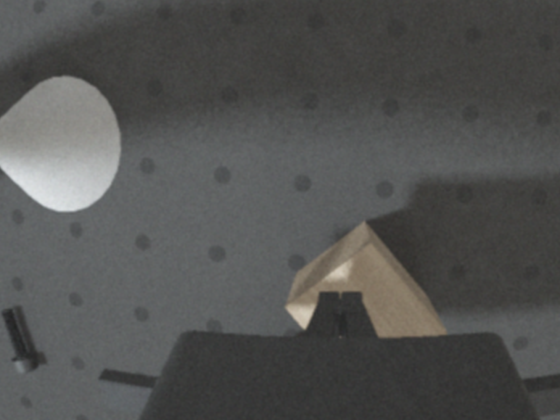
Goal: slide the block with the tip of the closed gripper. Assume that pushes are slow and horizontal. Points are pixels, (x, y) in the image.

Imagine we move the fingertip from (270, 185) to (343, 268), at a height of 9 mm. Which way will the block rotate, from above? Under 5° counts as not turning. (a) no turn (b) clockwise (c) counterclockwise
a
